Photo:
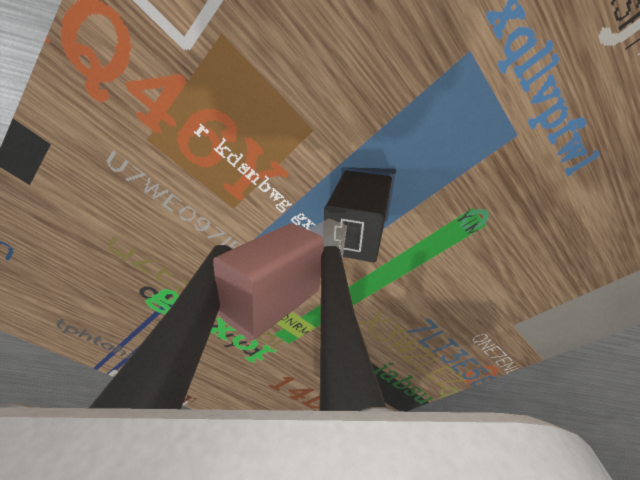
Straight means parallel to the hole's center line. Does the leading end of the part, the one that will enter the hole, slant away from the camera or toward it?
away
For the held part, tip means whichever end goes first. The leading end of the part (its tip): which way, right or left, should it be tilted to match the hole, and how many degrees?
Left, 23°
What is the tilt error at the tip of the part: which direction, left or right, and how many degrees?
Right, 23°
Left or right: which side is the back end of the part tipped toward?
Left
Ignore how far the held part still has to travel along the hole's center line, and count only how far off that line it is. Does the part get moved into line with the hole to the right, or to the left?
right
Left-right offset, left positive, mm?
4.3 mm
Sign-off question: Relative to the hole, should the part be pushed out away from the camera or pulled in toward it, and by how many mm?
Out away from the camera, 9.0 mm
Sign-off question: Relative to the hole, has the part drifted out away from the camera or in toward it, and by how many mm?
In toward the camera, 9.0 mm
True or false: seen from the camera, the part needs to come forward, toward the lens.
False
